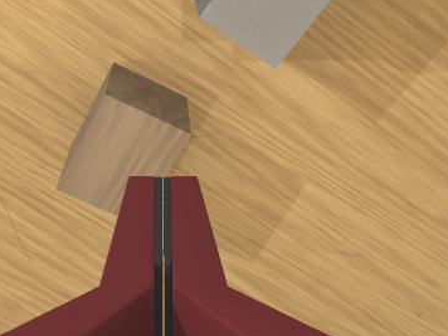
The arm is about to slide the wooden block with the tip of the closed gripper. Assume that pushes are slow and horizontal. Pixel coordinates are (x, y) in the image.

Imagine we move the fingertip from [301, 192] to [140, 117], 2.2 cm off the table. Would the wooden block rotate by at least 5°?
Yes
